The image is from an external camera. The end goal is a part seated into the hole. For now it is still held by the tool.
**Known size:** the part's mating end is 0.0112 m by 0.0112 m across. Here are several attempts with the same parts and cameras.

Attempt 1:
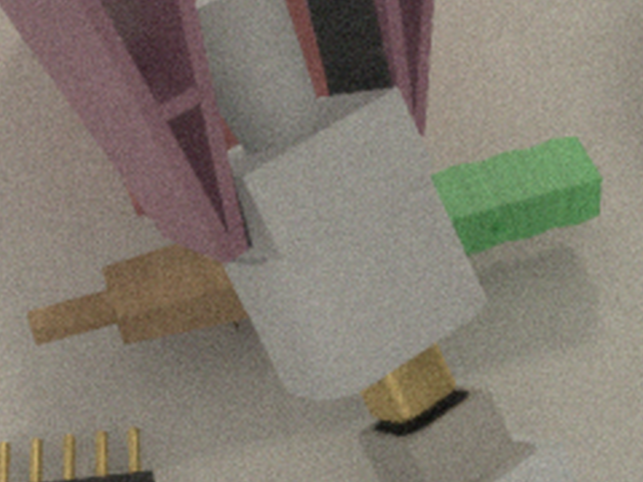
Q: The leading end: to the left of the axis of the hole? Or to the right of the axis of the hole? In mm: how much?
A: left, 0.2 mm

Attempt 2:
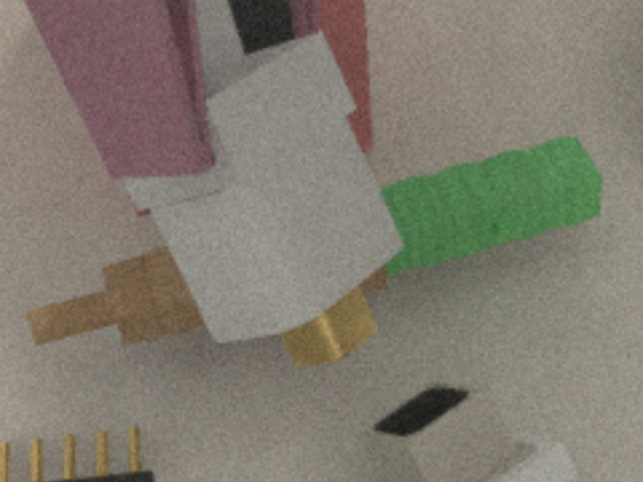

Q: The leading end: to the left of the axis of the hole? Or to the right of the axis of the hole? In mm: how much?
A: left, 7.2 mm

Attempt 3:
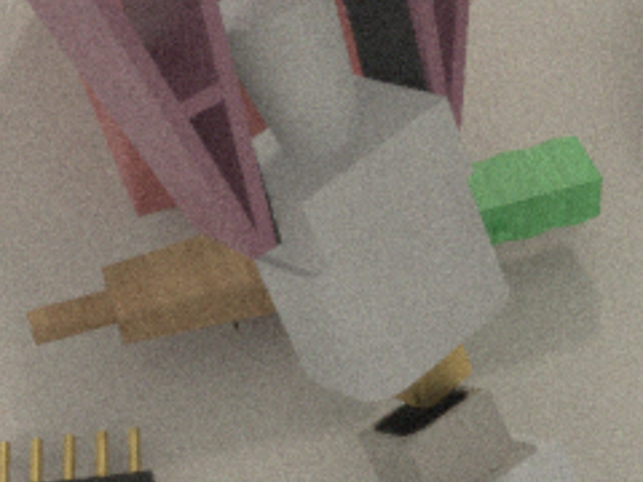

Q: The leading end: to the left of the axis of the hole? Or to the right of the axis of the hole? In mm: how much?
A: right, 3.0 mm

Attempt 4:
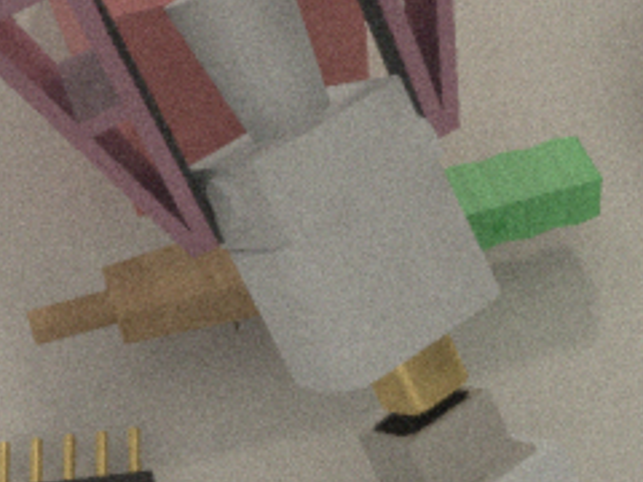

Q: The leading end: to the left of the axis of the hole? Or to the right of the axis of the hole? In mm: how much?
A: right, 1.9 mm

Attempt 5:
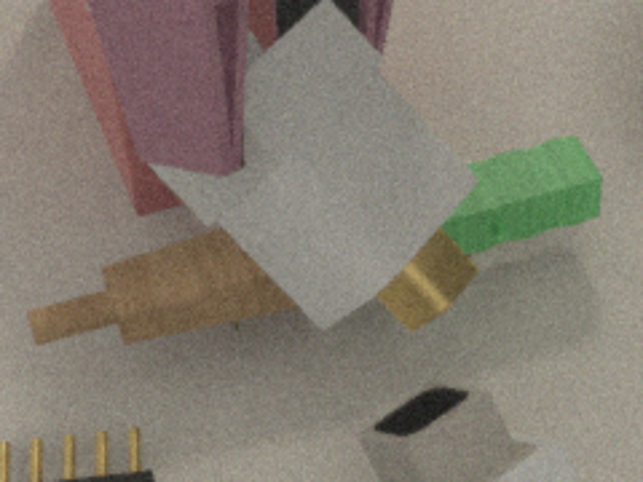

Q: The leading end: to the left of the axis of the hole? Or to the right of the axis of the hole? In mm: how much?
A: right, 10.4 mm

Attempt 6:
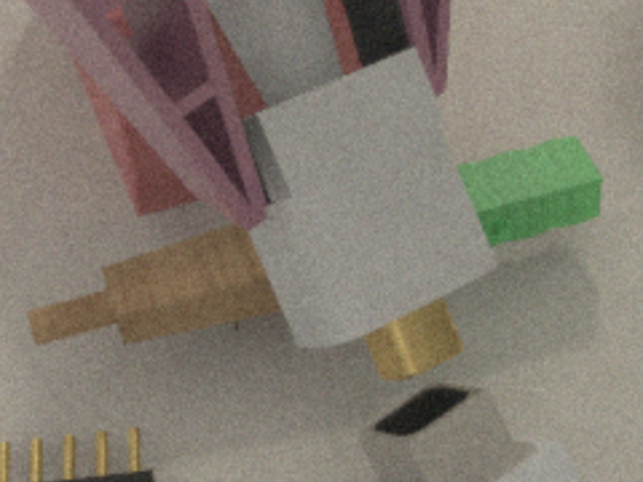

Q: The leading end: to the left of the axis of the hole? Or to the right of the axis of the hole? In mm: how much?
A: right, 3.3 mm

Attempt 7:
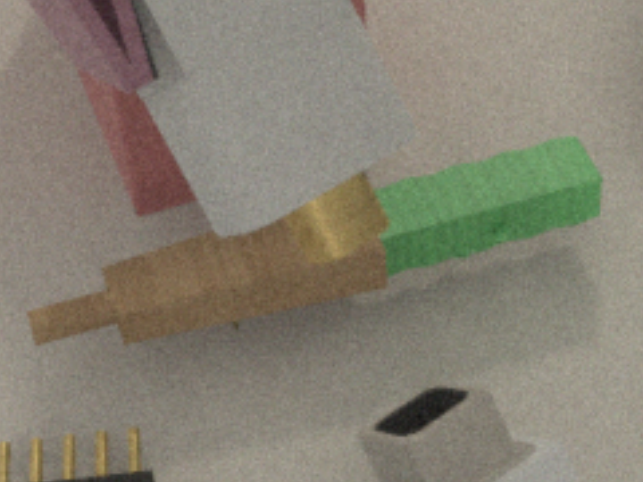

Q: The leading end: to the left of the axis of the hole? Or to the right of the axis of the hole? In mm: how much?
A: right, 1.3 mm

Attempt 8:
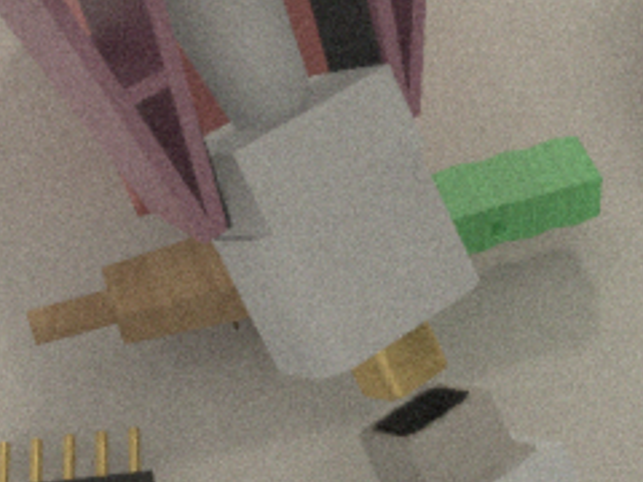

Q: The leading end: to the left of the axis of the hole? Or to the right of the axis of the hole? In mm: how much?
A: 0.0 mm
